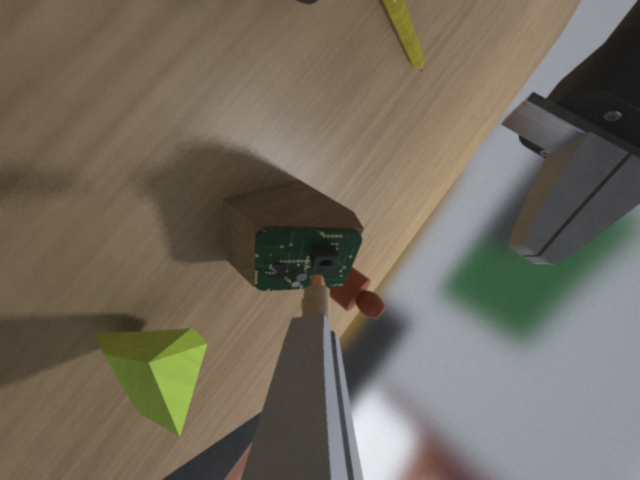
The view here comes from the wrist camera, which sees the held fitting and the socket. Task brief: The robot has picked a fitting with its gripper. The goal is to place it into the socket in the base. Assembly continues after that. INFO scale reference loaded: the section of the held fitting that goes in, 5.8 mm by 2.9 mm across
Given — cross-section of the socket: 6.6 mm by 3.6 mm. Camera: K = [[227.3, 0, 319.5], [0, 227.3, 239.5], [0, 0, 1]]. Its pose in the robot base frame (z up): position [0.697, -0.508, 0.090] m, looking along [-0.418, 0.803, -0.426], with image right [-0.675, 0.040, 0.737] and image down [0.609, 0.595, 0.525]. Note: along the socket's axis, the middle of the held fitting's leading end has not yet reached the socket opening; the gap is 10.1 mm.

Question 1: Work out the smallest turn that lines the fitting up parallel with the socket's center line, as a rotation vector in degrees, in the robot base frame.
[0, -13, -4]
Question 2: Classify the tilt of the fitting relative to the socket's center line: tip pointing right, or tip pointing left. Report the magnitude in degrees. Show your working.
Tip at (317, 276)
10 mm back along its center line: (316, 297)
If it were straight, that would be at (322, 296)
The difference has a component of 6.3 px left
At about 2.63 px/mm, that's 6.3 / 2.63 = 2.4 mm
Its back end leans asin(2.4 / 10) = 14° that way, so its tip points right
Answer: 14° right
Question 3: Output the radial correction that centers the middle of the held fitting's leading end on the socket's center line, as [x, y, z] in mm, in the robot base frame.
[-4.5, 4.3, 4.1]
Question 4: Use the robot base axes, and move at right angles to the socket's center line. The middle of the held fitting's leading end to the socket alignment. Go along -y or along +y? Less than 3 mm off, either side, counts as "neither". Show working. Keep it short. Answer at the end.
Move right ≈ 5.5 mm, along [-0.84, -0.11, 0.54]
Move to the far side ≈ 5.1 mm, along [0.02, 0.97, 0.23]
y: 5.5 × -0.11 + 5.1 × 0.97 = 4.3 mm
Answer: +y
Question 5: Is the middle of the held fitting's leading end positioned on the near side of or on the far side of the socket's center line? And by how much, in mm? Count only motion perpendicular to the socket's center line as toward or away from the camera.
5.1 mm to the near side
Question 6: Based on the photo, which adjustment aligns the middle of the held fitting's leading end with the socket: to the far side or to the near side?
Far side
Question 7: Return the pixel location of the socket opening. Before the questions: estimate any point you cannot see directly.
(326, 263)
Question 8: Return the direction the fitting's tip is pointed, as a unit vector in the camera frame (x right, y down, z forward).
[0.01, -0.70, 0.71]
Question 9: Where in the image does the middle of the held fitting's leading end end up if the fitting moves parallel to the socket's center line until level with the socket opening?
(312, 259)
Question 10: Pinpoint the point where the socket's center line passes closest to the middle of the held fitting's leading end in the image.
(331, 279)
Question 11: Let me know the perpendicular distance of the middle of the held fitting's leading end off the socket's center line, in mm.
7.5
